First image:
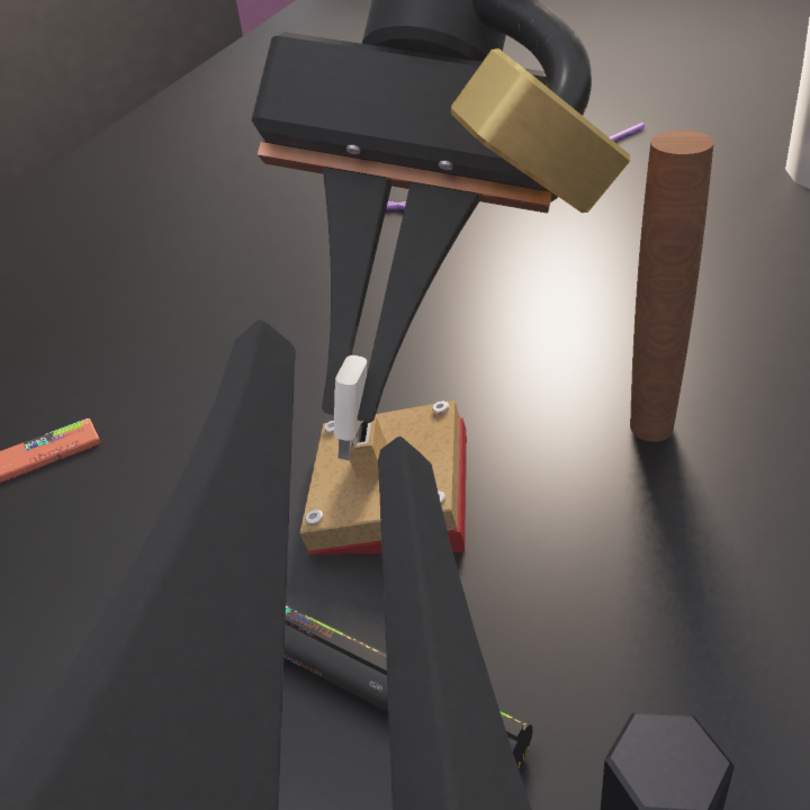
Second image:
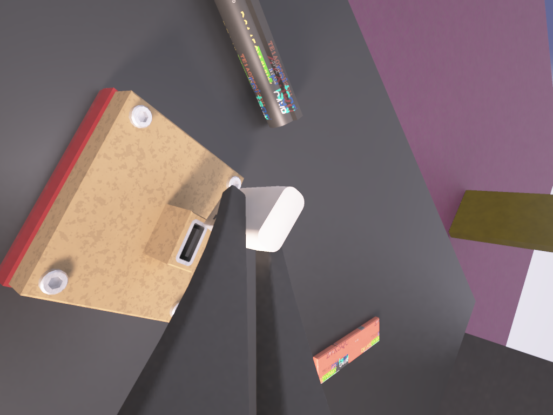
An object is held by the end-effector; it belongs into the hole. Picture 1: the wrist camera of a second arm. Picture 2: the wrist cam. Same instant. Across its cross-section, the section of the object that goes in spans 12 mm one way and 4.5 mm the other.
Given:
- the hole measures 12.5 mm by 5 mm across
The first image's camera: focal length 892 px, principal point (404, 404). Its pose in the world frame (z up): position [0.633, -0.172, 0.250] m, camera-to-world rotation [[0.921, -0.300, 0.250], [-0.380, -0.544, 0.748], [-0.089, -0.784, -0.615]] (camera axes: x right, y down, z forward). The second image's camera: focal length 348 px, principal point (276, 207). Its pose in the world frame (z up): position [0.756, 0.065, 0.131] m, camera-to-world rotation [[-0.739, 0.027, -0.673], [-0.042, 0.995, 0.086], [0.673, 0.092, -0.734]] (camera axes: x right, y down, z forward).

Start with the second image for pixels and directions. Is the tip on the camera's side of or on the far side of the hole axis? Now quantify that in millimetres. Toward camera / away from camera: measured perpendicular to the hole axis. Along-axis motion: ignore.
Far side, 4.5 mm
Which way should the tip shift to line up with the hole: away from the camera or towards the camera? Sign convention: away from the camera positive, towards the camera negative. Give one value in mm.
-4.5
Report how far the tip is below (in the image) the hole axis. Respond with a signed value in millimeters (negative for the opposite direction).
-11.6
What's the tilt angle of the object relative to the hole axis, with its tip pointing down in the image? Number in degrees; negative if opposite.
3.0
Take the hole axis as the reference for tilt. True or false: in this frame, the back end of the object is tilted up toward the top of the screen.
True
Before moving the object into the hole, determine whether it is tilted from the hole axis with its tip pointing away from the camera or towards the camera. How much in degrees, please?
Away, 19.3°
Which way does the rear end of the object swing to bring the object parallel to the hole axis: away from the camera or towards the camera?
Away
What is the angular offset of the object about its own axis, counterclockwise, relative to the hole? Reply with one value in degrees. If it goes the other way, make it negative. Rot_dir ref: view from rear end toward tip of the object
-10.7
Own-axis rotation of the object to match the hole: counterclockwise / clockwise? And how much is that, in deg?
Counterclockwise, 10.7°
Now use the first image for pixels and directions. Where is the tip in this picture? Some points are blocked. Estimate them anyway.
(348, 449)
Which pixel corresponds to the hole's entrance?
(360, 432)
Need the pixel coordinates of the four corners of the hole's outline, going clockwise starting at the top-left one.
(356, 423), (368, 421), (365, 441), (353, 444)
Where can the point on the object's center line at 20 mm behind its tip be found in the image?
(349, 409)
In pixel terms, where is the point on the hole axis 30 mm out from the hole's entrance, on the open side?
(336, 371)
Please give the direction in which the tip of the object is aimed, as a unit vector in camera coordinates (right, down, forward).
[-0.07, 0.77, 0.63]
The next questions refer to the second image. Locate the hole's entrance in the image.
(192, 242)
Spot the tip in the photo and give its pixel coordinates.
(217, 213)
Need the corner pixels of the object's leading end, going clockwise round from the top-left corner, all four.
(222, 195), (231, 203), (212, 232), (202, 224)
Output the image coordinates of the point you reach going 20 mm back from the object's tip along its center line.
(246, 216)
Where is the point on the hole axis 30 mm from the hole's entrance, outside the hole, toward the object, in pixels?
(260, 267)
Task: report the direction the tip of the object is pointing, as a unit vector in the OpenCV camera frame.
[-0.57, -0.02, 0.82]
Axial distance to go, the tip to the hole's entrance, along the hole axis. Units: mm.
2.3 mm
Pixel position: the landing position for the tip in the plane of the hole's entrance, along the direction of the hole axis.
(212, 212)
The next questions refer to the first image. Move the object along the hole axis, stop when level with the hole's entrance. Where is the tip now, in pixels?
(350, 454)
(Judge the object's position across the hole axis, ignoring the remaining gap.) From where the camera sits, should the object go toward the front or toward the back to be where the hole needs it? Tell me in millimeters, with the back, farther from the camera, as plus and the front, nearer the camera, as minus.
+10.3 mm
